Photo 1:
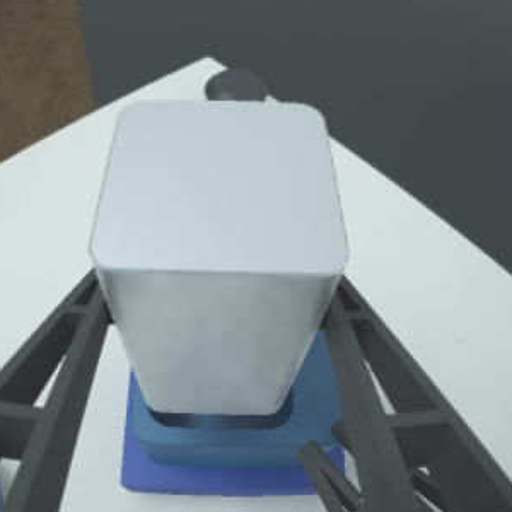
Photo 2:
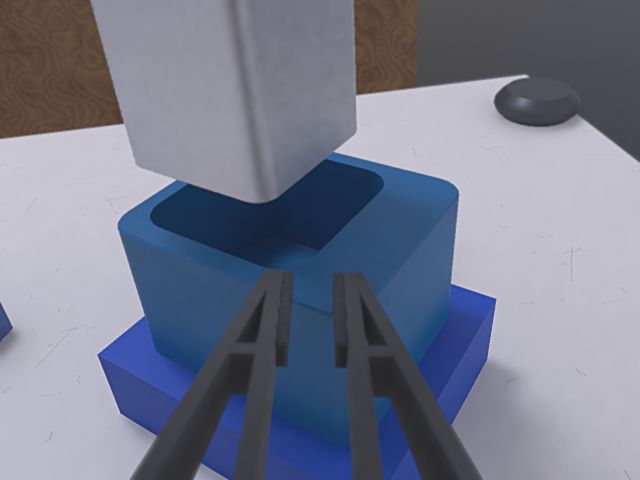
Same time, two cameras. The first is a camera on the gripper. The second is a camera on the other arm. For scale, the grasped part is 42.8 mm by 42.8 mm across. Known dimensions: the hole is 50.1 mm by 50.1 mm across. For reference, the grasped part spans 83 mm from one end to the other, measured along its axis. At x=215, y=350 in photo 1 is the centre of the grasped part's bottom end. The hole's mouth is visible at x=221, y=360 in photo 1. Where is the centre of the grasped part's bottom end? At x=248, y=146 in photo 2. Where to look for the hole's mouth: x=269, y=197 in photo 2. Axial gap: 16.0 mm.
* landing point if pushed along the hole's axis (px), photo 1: x=214, y=368
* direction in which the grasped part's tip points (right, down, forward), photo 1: [-0.02, 0.61, 0.79]
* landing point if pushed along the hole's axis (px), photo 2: x=256, y=199
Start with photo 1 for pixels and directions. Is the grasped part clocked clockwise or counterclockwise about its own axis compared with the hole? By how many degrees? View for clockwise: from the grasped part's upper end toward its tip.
0.0 degrees
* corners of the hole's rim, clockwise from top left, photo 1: x=156, y=297, x=287, y=300, x=294, y=428, x=145, y=426
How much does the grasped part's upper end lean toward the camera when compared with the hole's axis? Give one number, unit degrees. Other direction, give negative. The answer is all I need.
0.4
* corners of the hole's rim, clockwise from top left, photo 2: x=135, y=218, x=253, y=140, x=395, y=176, x=292, y=278
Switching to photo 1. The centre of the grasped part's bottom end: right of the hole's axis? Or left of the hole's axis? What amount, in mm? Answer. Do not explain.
left, 2.2 mm
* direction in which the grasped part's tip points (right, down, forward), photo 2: [0.06, 0.81, 0.59]
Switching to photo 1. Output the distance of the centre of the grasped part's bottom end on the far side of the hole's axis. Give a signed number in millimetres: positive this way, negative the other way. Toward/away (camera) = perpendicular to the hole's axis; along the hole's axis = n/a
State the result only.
-2.9
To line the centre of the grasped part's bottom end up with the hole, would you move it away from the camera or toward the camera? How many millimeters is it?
away, 2.9 mm
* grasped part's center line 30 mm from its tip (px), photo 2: x=231, y=25
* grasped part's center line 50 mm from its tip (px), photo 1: x=217, y=269
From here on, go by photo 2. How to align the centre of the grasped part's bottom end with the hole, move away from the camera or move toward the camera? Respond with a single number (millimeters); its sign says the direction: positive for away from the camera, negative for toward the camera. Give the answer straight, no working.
0.7
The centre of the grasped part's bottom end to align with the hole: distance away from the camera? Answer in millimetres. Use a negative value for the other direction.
0.7
